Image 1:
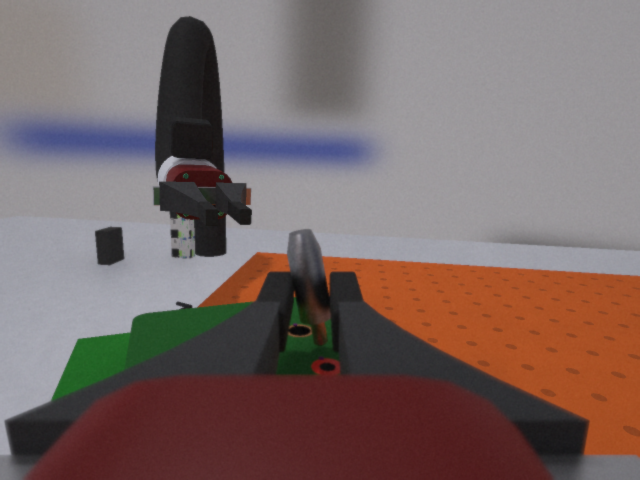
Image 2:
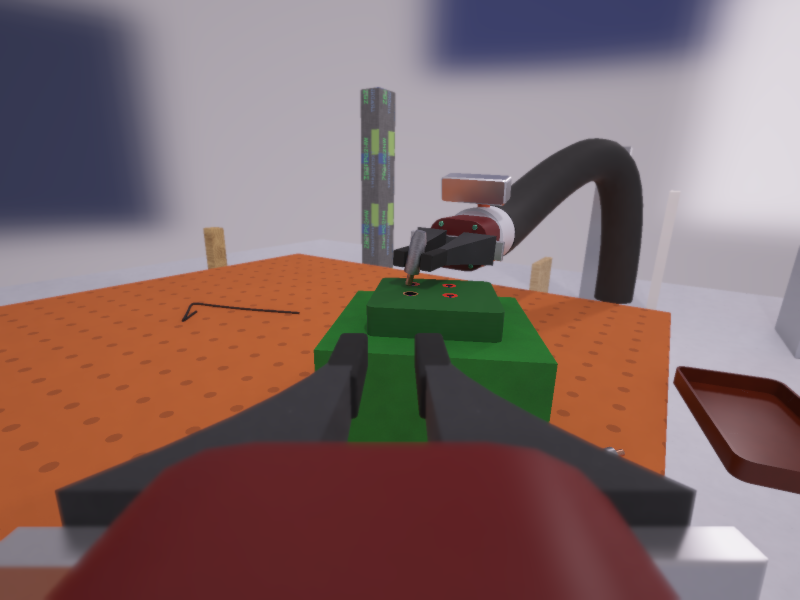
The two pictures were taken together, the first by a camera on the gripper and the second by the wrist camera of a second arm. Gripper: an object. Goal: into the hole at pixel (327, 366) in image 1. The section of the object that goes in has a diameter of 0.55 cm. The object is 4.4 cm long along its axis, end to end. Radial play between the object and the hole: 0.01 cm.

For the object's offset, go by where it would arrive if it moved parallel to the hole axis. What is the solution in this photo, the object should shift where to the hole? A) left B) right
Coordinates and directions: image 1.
B

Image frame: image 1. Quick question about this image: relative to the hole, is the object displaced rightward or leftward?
It's displaced leftward.

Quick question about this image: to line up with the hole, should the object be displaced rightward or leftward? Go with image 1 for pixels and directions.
It should be displaced rightward.

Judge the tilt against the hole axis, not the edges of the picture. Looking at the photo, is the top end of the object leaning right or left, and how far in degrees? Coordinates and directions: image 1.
Left, 11.9°

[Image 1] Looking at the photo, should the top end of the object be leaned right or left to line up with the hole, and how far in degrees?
Right, 11.9°

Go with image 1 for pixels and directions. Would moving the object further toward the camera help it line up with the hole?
Yes

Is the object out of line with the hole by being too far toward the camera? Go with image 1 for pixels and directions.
No
